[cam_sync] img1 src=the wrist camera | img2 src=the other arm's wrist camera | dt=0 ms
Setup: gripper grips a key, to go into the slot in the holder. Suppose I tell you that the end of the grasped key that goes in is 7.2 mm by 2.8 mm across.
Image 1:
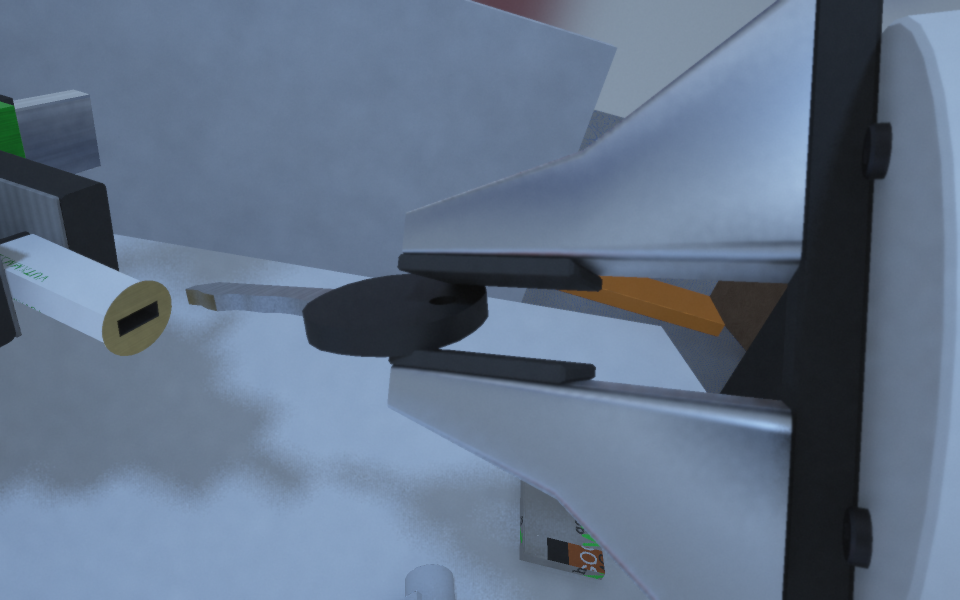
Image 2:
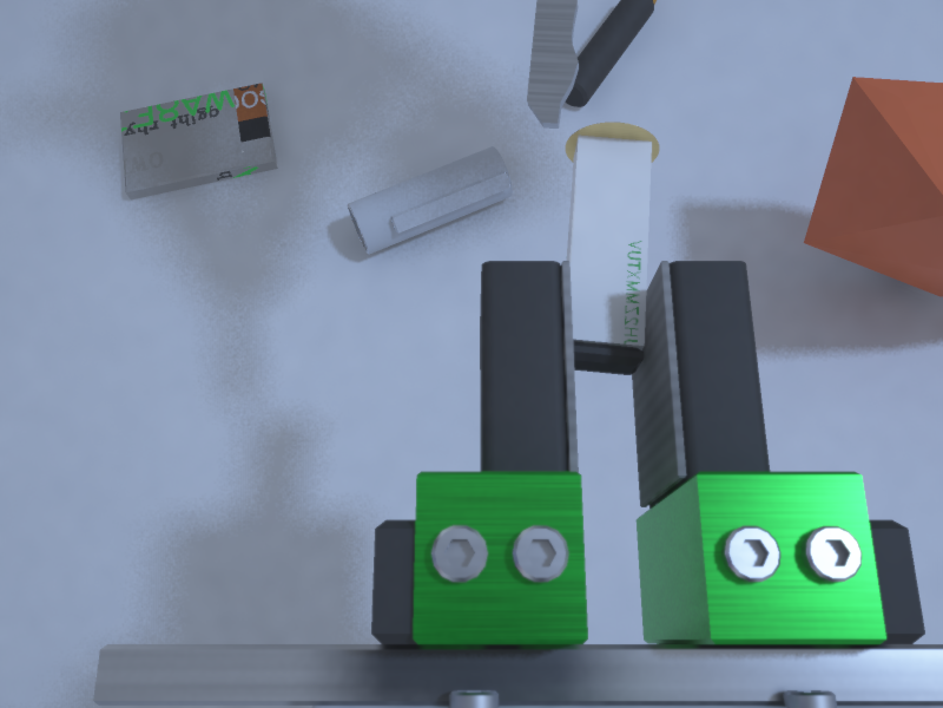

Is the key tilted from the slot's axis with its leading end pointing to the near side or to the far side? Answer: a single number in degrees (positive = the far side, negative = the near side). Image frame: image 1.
14
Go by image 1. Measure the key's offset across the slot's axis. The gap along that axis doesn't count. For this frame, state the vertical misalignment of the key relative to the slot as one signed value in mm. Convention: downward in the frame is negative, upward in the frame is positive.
+7.1 mm
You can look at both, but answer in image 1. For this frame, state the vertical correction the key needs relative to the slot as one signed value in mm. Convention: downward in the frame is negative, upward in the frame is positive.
-7.1 mm
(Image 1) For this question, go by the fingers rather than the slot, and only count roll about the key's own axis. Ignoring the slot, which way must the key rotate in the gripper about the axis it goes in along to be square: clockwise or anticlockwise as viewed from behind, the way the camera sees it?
clockwise
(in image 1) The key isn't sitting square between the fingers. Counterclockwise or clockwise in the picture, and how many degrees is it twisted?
Counterclockwise, 23°
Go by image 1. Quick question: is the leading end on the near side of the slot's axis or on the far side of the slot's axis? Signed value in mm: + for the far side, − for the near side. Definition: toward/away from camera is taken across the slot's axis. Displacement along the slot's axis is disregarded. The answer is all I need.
5.5
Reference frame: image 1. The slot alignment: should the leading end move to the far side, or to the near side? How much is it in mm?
Near side, 5.5 mm
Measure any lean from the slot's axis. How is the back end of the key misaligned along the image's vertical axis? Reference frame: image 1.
Tilted up
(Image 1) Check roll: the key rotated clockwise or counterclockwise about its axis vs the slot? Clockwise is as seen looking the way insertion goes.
Clockwise
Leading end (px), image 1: (192, 294)
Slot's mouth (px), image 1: (138, 318)
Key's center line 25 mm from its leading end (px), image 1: (306, 303)
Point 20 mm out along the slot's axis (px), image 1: (237, 363)
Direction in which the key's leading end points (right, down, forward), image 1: [-0.91, -0.06, 0.40]
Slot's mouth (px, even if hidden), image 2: (611, 149)
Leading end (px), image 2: (550, 125)
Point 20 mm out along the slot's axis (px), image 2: (618, 34)
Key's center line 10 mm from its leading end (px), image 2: (557, 55)
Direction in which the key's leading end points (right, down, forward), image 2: [-0.10, 0.99, 0.01]
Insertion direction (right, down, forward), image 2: [-0.10, 0.94, -0.32]
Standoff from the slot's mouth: 2.3 mm
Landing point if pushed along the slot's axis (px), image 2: (549, 139)
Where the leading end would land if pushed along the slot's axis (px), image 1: (181, 290)
